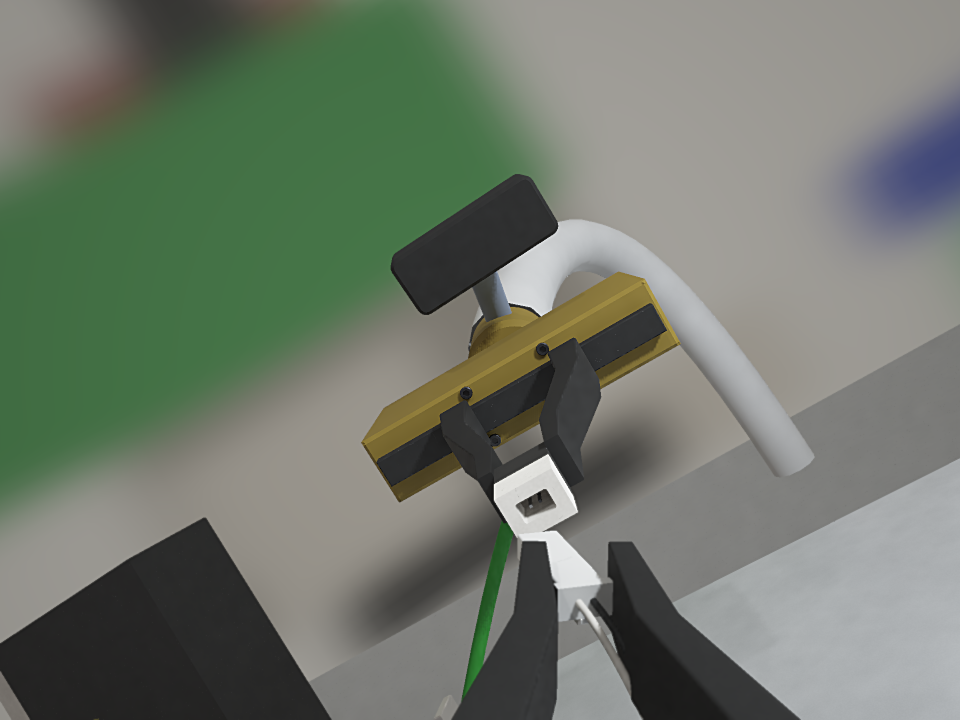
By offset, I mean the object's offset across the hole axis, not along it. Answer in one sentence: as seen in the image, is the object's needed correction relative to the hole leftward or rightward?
Its needed correction is rightward.

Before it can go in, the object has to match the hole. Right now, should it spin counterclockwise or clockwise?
counterclockwise

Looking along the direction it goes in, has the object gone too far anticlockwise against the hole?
No

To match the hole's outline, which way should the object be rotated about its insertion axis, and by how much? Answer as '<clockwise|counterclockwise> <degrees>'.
counterclockwise 30.6

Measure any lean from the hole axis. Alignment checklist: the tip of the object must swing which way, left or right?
right

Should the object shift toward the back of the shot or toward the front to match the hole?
Toward the back

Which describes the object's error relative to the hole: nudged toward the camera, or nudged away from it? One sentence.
It's nudged toward the camera.

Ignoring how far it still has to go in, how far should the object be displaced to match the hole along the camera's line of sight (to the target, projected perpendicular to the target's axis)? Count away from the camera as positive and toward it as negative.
+3.1 mm
